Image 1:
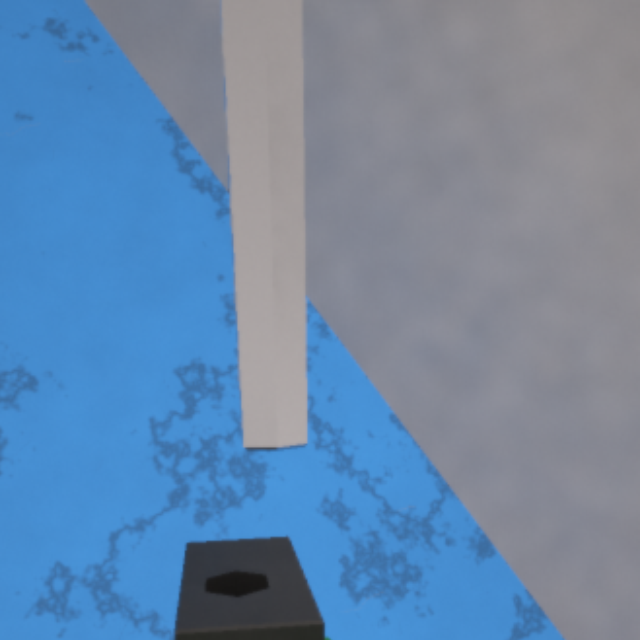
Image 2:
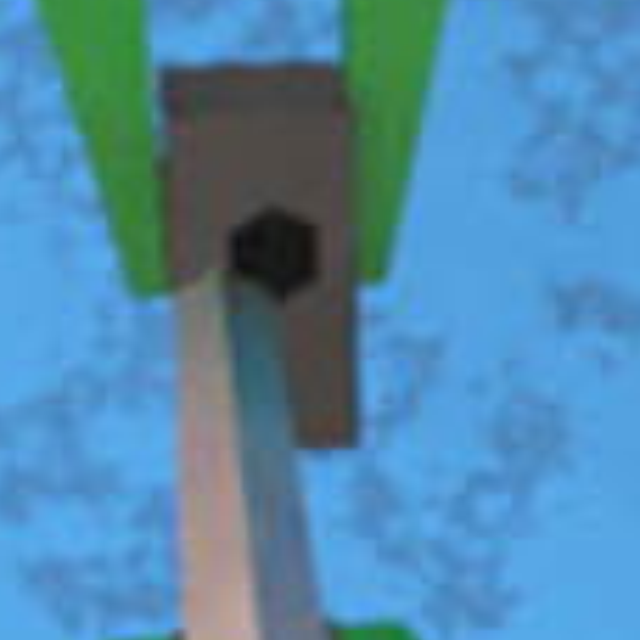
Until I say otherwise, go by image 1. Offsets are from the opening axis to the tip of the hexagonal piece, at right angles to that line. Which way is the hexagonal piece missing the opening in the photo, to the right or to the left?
It's missing it to the right.
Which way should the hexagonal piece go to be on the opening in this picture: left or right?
left
